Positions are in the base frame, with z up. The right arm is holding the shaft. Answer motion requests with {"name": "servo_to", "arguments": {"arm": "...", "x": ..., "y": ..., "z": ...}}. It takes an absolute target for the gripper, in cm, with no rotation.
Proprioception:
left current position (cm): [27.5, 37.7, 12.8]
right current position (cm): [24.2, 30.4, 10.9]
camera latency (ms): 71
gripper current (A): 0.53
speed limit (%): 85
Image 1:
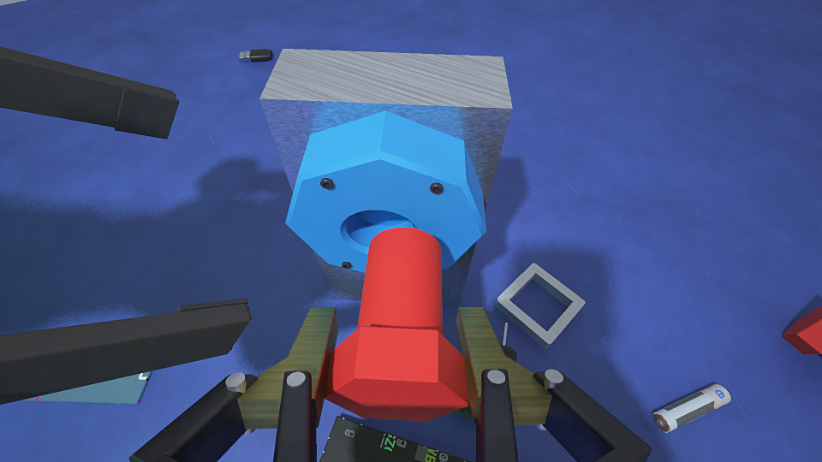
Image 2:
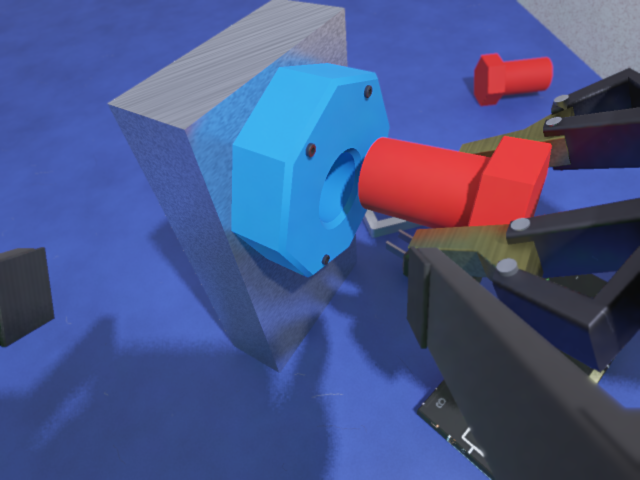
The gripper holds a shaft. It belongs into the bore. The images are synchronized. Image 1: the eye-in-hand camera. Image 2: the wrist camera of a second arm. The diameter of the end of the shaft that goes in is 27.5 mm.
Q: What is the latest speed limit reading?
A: 85%
